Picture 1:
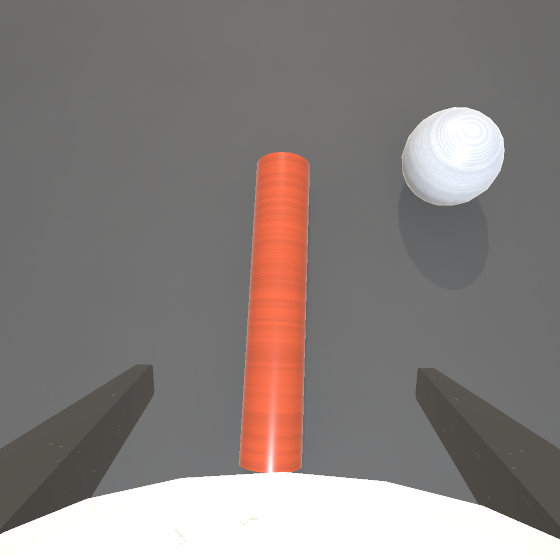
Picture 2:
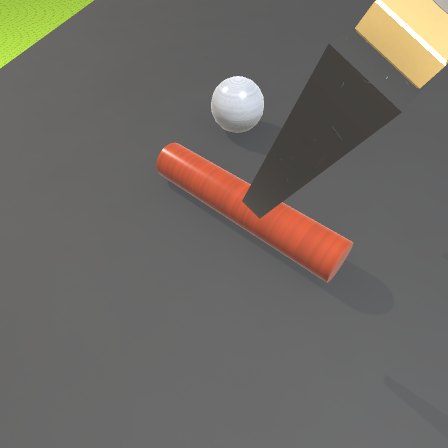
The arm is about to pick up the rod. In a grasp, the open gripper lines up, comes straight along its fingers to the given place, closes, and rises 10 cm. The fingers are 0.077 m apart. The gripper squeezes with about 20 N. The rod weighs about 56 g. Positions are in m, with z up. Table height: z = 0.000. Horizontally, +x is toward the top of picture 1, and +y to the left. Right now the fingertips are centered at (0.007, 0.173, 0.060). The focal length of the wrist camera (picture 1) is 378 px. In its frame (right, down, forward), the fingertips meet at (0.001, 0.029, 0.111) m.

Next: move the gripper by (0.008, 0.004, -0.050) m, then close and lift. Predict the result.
It's held firmly, and lifts cleanly.
